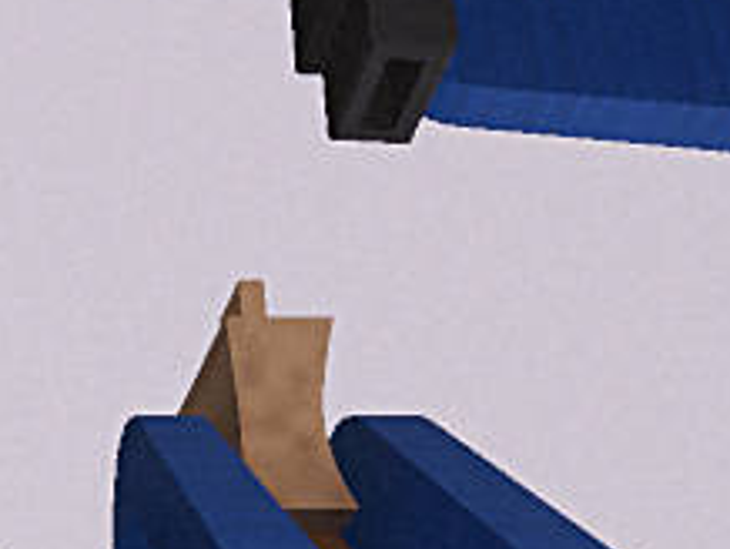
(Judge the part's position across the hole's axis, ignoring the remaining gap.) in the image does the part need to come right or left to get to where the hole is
right
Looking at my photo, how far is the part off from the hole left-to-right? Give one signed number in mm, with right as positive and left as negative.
-11 mm
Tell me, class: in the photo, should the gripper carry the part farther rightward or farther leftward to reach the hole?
It should carry it farther rightward.
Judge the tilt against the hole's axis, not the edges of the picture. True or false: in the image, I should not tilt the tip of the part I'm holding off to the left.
True
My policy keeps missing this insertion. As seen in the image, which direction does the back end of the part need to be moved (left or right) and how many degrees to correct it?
Left, 2 degrees
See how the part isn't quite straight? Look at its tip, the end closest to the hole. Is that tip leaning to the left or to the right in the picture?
Left
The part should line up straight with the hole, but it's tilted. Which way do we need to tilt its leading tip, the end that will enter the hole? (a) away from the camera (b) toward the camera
a
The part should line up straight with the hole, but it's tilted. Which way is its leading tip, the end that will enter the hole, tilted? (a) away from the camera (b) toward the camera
b
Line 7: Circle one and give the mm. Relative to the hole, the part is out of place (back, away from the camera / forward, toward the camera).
Back, away from the camera, 5 mm
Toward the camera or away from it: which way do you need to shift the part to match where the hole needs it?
Toward
